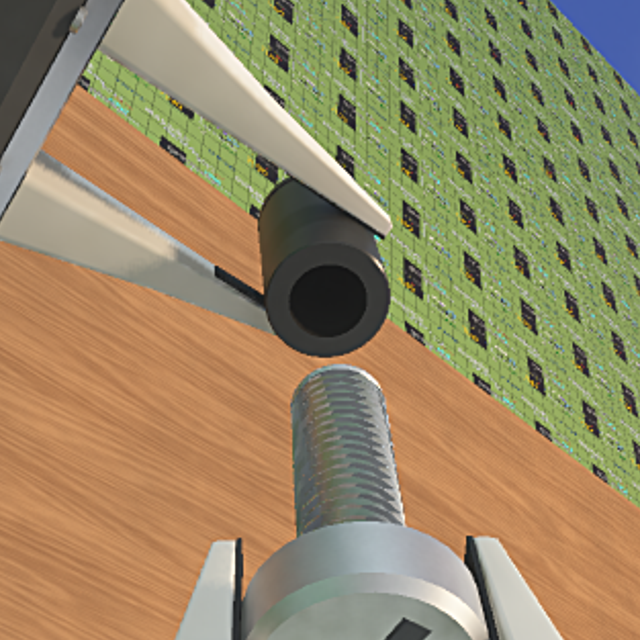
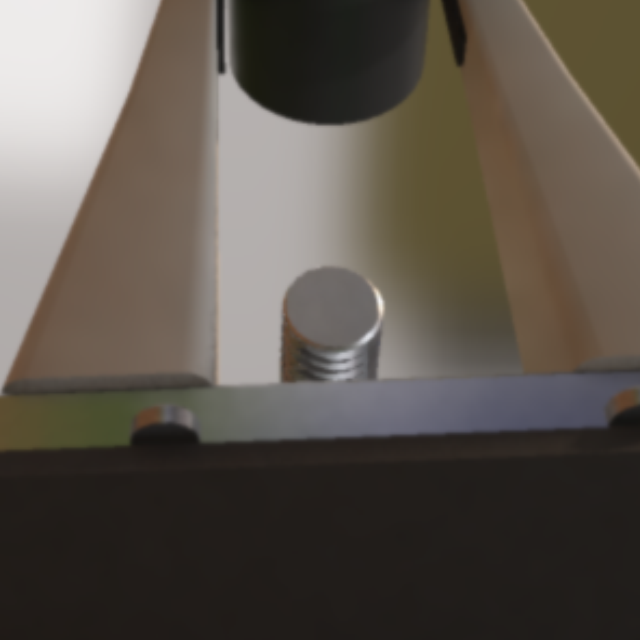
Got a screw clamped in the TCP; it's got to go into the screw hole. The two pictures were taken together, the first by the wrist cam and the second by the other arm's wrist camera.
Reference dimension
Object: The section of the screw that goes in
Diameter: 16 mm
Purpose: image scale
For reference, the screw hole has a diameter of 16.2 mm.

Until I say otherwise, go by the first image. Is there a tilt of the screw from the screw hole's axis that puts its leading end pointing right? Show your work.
Leading end at x=337, y=403
50 mm back along its center line: x=357, y=592
If it were straight, that would be at x=373, y=591
The difference has a component of 15.6 px left
At about 7.64 px/mm, that's 15.6 / 7.64 = 2.0 mm
Its rear end leans asin(2.0 / 50) = 2° that way, so its leading end points right
Answer: yes
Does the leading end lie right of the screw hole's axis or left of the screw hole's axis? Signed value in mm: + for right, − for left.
-1.9
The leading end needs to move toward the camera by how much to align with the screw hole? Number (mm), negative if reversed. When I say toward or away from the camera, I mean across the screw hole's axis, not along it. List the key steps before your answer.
The first image: leading end at x=337, y=403, screw hole at x=328, y=301
The second image: leading end at x=332, y=305, screw hole at x=326, y=54
Let g be the gap along the axis, d the offset away from the first image's camera, and s the offset to the right in the first image
s ≈ -1.9 mm
In the first image it looks 16.8 mm out along the axis: 0.42 g + 0.91 d + 0.01 s = 16.8
In the second image it looks 38.3 mm out along the axis: 0.72 g - 0.46 d - 0.52 s = 38.3
Solving: g = 49.1 mm, d = -4.2 mm
Answer: -4.2
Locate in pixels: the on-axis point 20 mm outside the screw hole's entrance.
x=337, y=345
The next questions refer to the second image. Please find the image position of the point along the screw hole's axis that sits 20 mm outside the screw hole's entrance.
x=323, y=156
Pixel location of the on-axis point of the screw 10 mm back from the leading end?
x=330, y=345
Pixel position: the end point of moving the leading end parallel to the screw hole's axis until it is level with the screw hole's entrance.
x=340, y=77
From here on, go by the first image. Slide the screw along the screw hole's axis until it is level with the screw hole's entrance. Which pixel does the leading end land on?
x=315, y=284
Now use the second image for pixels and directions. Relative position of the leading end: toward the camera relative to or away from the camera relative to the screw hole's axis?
toward
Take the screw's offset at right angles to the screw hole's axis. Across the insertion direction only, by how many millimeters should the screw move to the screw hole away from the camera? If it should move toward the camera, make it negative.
+4.2 mm
